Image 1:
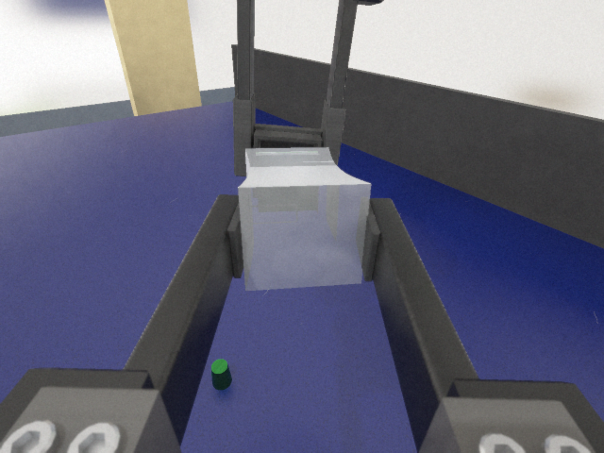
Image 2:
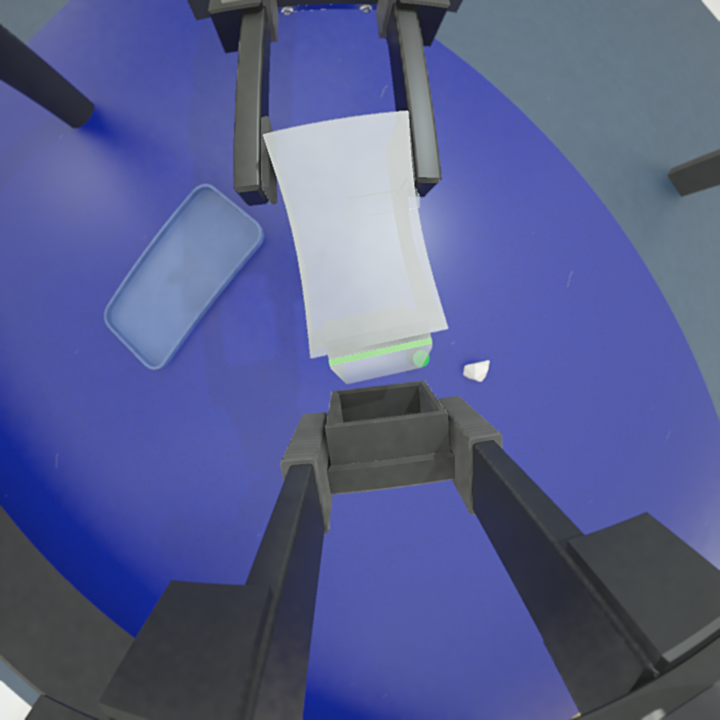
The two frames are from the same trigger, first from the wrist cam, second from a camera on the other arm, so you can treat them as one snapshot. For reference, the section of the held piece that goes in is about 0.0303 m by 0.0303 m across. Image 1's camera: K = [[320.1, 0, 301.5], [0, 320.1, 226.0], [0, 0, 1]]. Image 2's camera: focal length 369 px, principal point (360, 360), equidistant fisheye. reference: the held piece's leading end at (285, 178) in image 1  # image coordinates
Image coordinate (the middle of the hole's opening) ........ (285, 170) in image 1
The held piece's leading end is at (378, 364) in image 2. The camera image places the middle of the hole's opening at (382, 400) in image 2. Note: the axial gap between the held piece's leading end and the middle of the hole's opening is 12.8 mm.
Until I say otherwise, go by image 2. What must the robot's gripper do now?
Tilt the held piece's back end 4° to the right and 5° away from the viewer, pivoting on its leading end. Turn it 4° clockwise, as seen from its back end. Then slide it straight in.
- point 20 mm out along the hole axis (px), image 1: (285, 182)
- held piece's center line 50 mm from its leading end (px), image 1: (296, 211)
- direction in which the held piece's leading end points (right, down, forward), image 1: [-0.13, -0.40, 0.91]
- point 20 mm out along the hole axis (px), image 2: (376, 343)
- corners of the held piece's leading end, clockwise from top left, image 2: (341, 361), (404, 348), (421, 367), (346, 384)
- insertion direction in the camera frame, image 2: [0.11, 0.97, 0.21]
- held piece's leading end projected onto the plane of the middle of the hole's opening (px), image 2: (382, 400)
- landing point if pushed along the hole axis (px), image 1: (285, 170)
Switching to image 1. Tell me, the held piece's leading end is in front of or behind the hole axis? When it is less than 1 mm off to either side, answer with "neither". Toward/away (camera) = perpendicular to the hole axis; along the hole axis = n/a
neither
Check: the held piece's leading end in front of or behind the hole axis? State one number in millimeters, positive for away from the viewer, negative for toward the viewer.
0
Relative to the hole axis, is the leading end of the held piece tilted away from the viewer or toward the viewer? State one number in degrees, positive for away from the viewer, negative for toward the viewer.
5
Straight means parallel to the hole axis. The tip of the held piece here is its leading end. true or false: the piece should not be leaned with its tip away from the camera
true
